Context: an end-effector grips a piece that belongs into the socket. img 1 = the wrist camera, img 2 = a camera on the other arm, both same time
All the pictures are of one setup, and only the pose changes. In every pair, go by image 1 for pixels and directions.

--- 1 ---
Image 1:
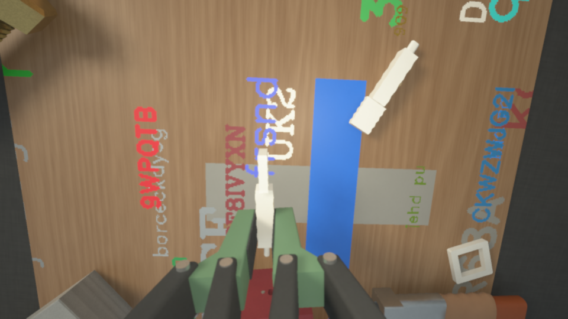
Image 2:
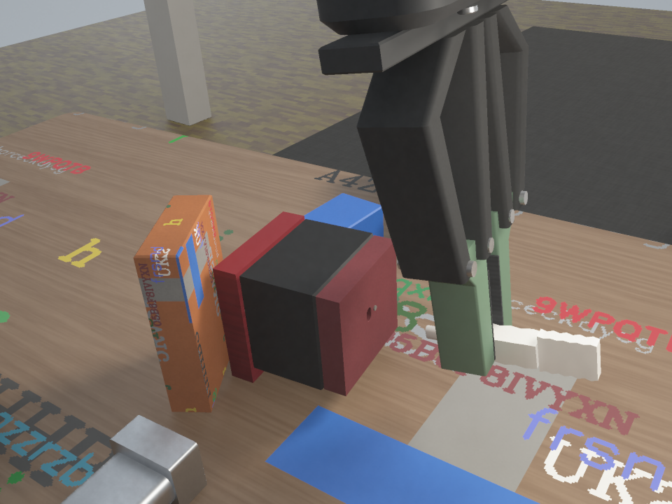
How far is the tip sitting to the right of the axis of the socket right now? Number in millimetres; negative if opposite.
-1
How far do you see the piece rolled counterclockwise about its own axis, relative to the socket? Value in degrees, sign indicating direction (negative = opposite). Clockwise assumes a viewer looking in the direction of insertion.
0
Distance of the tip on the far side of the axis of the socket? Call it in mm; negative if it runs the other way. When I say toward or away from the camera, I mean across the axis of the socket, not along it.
1
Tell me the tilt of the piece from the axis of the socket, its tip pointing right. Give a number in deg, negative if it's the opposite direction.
-2

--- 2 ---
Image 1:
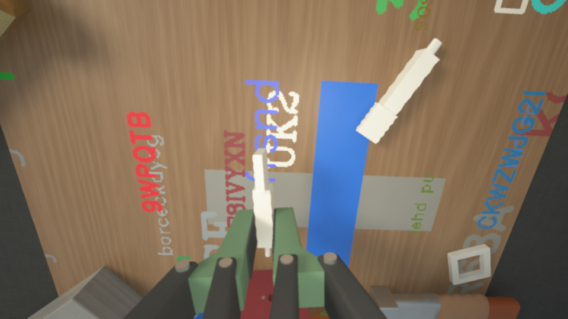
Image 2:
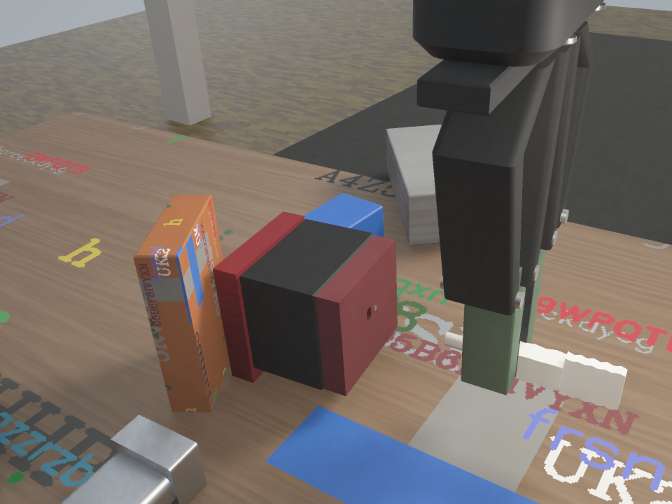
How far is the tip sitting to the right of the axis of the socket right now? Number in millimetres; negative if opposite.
0
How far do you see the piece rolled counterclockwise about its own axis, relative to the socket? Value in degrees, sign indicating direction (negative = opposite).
-6
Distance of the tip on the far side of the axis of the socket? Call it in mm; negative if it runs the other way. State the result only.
1
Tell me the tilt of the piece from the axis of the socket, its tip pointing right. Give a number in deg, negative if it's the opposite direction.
0

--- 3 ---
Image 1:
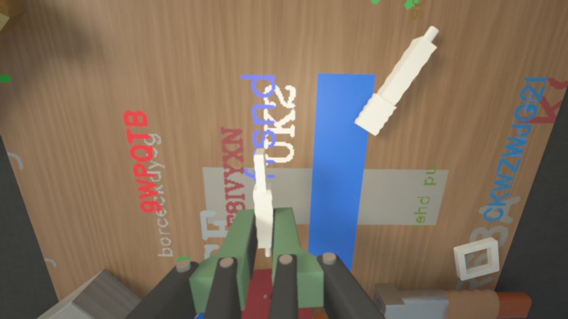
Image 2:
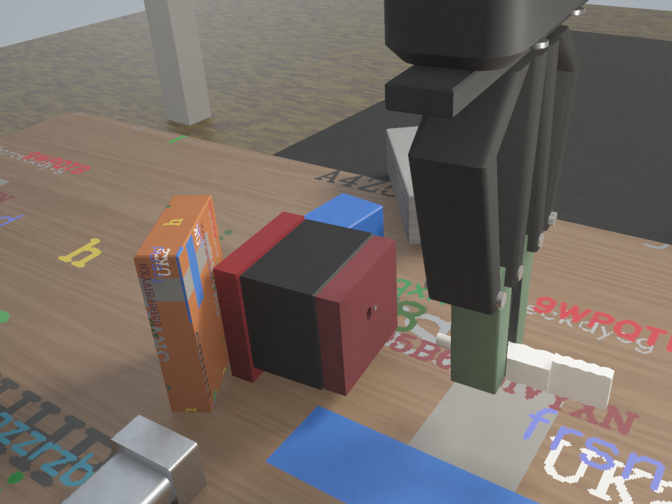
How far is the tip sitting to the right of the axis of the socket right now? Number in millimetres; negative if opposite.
0
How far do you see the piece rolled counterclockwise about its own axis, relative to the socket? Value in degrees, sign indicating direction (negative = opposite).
0
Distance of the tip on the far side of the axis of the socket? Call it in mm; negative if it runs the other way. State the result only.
3
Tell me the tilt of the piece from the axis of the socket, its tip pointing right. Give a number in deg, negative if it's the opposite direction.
-2

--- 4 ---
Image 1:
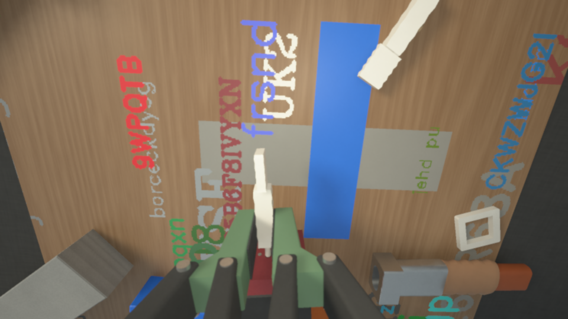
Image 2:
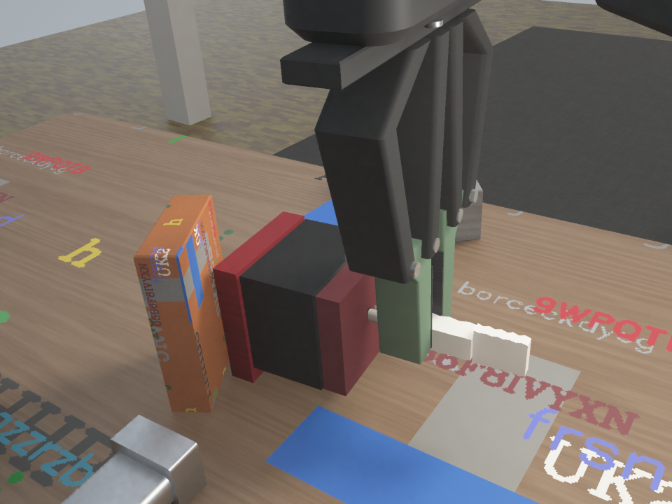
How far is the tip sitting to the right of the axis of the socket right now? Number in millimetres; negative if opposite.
0
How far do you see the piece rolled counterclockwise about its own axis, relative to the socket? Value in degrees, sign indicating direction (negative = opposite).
0
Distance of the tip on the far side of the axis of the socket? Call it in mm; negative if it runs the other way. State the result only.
0
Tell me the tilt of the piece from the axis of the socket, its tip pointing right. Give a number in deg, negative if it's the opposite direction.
0
